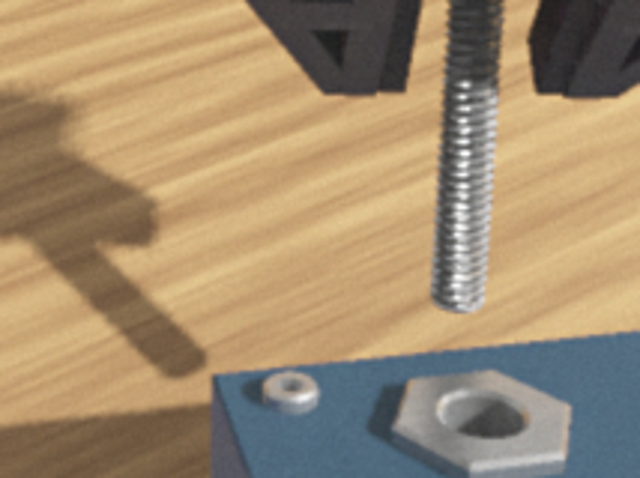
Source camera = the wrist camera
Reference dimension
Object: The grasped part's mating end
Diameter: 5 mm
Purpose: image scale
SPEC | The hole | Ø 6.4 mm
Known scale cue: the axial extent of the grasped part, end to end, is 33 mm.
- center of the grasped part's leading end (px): [456, 301]
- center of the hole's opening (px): [483, 413]
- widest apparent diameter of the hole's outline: 84 px
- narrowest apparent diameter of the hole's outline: 43 px
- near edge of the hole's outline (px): [482, 435]
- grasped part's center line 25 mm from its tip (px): [474, 27]
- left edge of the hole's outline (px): [441, 408]
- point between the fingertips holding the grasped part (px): [466, 68]
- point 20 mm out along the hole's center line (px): [503, 167]
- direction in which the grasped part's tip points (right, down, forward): [0.00, 0.94, 0.34]
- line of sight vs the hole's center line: 59 degrees
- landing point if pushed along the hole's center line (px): [455, 322]
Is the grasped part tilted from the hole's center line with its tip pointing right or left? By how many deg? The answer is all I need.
0 degrees
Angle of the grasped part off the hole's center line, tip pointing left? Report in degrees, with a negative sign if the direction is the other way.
0
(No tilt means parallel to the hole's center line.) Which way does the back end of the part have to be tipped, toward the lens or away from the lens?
Away from the lens
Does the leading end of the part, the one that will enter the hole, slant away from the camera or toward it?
away
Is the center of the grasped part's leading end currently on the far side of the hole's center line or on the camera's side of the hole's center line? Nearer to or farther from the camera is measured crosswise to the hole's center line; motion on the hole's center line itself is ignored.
far side
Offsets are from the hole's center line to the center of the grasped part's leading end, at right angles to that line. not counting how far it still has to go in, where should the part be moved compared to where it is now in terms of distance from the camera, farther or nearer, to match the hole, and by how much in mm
nearer, 14.8 mm
